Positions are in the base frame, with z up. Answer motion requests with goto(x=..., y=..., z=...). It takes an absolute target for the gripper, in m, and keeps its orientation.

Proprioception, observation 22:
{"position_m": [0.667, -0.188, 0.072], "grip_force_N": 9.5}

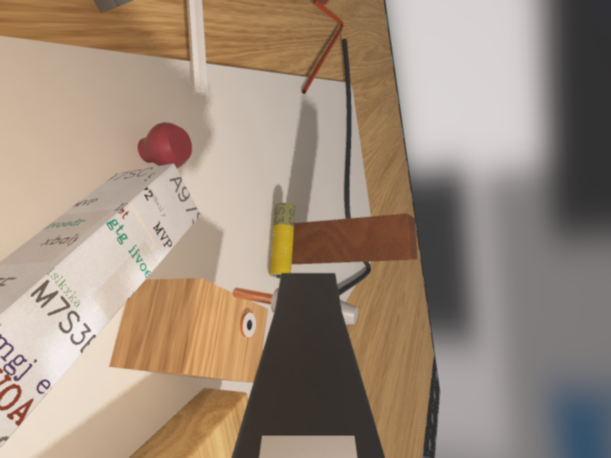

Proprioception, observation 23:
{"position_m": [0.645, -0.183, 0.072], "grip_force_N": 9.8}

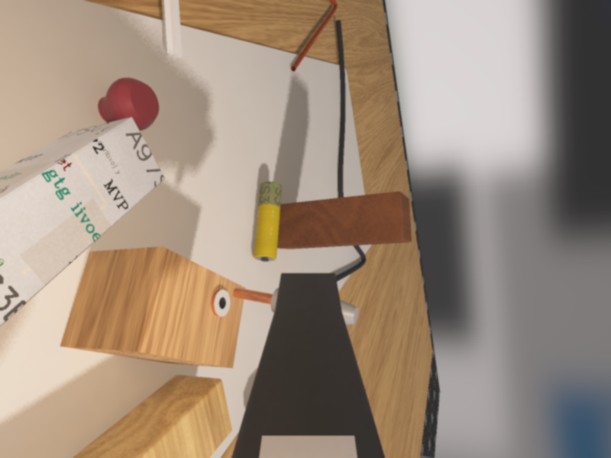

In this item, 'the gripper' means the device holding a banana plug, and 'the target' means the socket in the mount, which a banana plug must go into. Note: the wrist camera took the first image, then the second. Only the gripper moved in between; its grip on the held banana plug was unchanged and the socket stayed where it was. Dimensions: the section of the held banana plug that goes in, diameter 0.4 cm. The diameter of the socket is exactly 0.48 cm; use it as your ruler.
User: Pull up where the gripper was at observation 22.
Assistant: [0.667, -0.188, 0.072]
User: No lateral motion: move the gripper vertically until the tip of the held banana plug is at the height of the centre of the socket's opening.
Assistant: goto(x=0.645, y=-0.183, z=0.065)
